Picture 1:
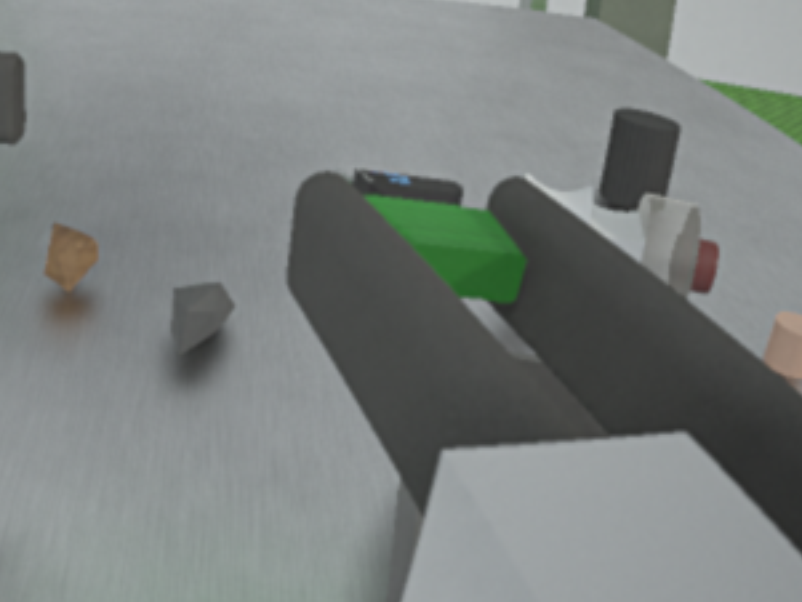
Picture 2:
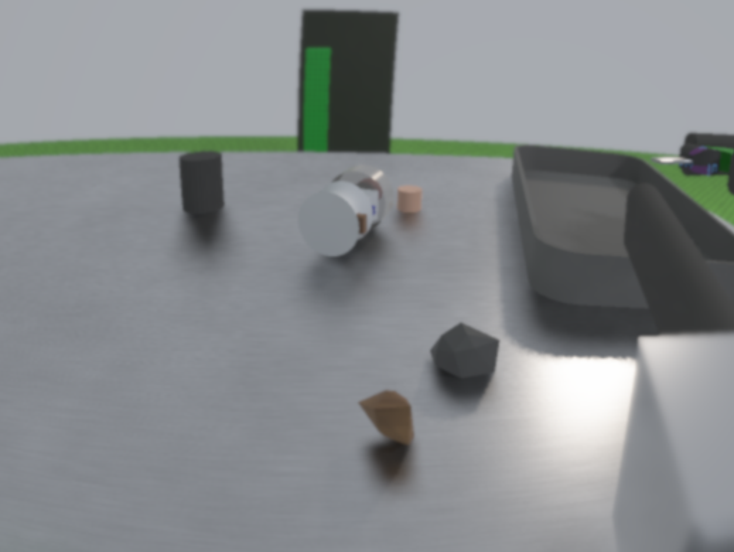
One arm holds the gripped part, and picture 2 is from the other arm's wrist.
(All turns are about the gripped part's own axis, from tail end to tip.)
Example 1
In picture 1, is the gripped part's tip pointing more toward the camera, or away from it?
Away
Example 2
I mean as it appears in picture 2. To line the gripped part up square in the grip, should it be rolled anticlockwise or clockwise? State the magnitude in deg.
Clockwise, 5.1°
